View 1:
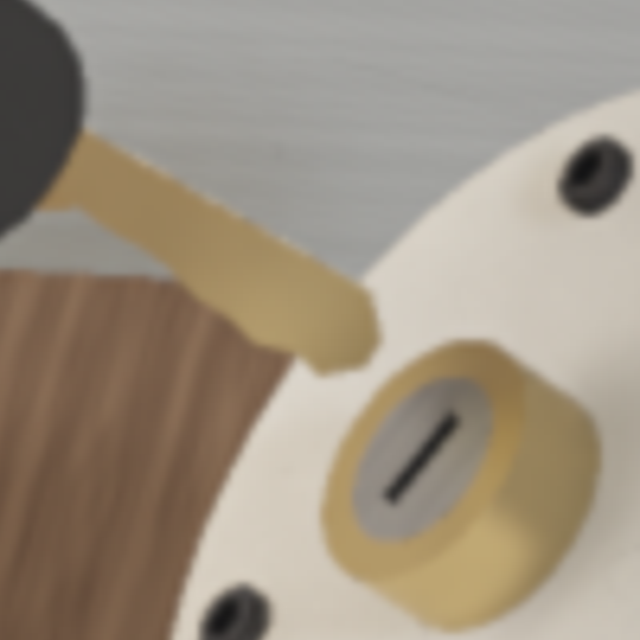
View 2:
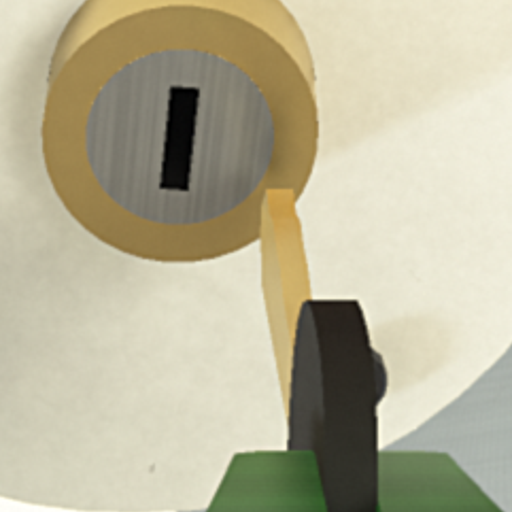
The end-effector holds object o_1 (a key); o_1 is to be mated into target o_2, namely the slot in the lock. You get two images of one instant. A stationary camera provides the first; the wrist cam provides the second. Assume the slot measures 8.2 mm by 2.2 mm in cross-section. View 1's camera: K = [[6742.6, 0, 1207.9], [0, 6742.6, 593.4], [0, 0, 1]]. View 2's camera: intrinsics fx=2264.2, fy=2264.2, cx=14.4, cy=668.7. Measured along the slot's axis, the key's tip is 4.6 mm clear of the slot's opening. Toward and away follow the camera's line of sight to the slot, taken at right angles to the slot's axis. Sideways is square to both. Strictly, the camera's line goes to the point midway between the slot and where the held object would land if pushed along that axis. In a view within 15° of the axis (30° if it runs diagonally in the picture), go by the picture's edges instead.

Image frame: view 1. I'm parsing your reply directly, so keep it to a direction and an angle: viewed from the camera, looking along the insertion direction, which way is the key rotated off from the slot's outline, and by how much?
counterclockwise 4.1°

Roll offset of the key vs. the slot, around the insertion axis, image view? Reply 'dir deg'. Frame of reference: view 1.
ccw 4.1

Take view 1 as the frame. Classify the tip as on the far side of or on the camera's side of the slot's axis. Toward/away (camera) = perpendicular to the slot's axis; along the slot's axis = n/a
Far side

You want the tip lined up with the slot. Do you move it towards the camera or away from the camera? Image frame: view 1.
Towards

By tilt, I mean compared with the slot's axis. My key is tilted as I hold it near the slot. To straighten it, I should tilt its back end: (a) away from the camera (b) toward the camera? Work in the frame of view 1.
b

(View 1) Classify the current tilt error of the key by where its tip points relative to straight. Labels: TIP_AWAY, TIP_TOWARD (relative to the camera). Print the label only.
TIP_TOWARD

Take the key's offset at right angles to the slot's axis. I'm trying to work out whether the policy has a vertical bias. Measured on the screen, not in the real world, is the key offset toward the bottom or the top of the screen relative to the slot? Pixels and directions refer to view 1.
Top

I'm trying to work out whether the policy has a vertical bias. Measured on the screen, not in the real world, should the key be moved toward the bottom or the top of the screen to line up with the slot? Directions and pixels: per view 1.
Bottom

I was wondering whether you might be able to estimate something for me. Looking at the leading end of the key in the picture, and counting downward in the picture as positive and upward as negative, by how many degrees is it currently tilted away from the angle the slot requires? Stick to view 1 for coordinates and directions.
-5.0°

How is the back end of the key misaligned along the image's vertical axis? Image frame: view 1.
Tilted down
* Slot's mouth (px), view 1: [422, 458]
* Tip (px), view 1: [370, 350]
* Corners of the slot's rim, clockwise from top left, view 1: [450, 409], [463, 421], [393, 508], [381, 495]
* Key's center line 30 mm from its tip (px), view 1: [54, 173]
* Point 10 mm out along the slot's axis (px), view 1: [329, 394]
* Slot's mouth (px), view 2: [179, 138]
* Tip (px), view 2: [274, 219]
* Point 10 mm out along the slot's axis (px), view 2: [177, 200]
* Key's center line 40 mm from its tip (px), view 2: [328, 478]
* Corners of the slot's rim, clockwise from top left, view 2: [169, 85], [200, 87], [188, 191], [159, 188]
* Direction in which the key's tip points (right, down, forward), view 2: [0.02, -0.54, 0.84]
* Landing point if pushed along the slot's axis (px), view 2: [272, 191]
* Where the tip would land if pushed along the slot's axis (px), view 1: [412, 380]
